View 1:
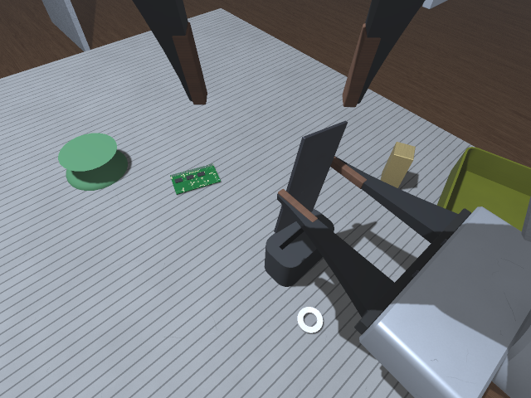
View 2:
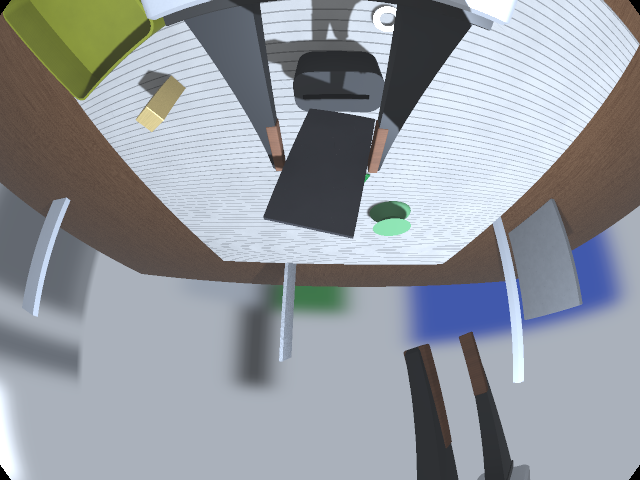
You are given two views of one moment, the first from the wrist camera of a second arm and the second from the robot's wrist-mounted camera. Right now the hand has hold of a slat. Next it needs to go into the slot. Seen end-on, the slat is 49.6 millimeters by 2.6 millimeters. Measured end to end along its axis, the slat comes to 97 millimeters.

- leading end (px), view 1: x=293, y=221
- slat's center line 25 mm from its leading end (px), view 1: x=300, y=201
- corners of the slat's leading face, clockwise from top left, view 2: x=309, y=108, x=375, y=118, x=374, y=121, x=310, y=110
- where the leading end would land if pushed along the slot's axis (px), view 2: x=341, y=102
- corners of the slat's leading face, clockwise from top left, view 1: x=273, y=231, x=310, y=209, x=312, y=211, x=275, y=233
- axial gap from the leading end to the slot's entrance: 16.2 mm
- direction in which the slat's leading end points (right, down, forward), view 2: [0.24, -0.90, 0.37]
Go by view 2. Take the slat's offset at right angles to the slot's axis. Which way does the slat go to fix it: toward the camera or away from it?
Toward the camera, 6.0 mm.
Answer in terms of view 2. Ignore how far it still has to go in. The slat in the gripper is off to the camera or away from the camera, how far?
Away from the camera, 6.0 mm.
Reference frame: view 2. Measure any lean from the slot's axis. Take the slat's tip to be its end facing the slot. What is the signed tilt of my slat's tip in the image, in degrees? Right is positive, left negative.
12°
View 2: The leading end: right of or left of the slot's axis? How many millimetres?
3.9 mm right
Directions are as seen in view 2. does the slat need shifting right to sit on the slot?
no
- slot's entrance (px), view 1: x=299, y=232
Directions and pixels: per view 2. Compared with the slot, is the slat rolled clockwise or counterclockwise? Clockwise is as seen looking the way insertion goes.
clockwise
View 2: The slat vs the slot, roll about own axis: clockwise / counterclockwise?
clockwise
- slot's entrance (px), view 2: x=336, y=96
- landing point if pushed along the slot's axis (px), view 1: x=292, y=230
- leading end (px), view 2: x=342, y=114
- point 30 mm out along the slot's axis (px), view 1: x=303, y=213
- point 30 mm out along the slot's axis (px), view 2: x=336, y=118
